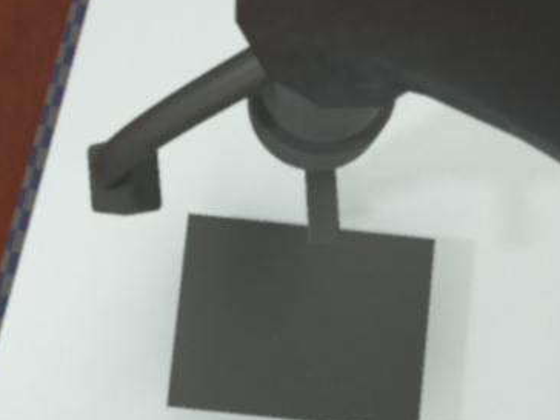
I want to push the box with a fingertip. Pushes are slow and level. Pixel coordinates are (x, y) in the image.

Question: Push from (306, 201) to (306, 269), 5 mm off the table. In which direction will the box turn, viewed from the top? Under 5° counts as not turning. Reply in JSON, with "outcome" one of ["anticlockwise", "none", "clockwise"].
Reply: {"outcome": "none"}
